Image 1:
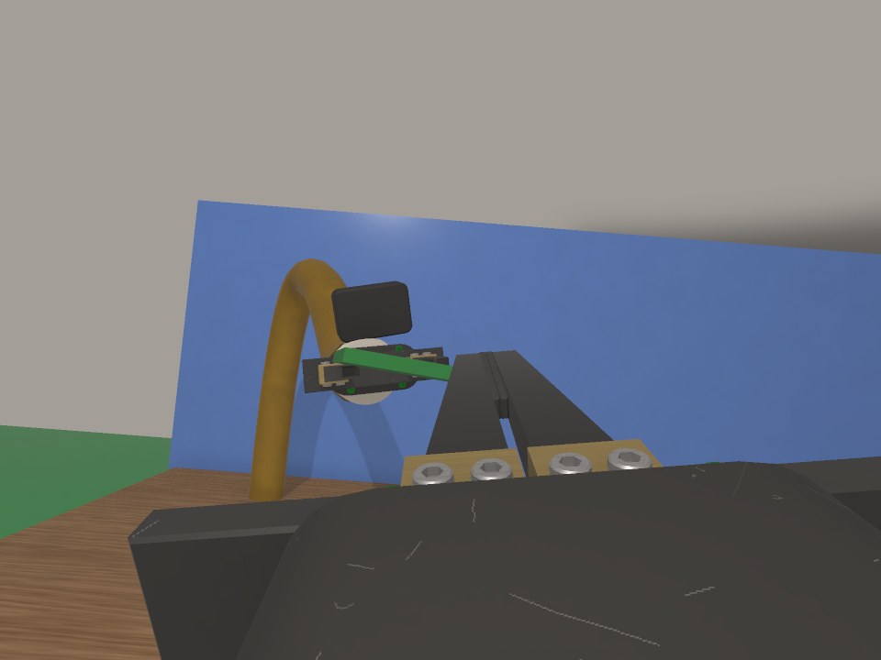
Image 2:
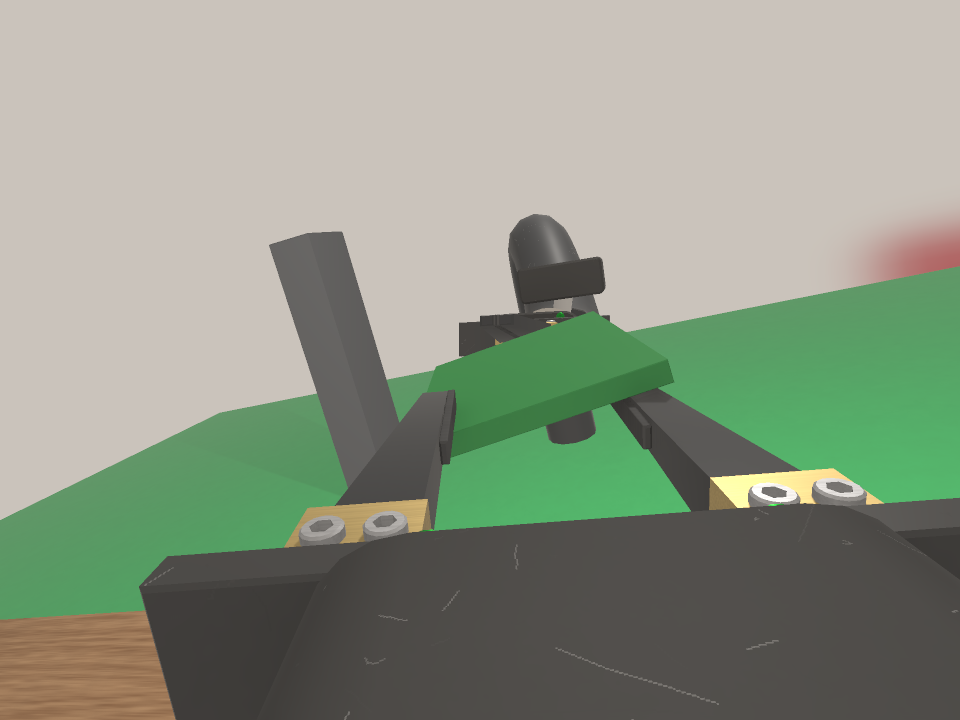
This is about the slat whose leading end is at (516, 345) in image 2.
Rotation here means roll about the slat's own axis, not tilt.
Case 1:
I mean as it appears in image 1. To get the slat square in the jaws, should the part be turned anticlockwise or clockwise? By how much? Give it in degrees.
Anticlockwise, 15°
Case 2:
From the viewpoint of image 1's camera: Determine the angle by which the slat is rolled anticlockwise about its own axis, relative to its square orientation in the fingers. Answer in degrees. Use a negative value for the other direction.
-15
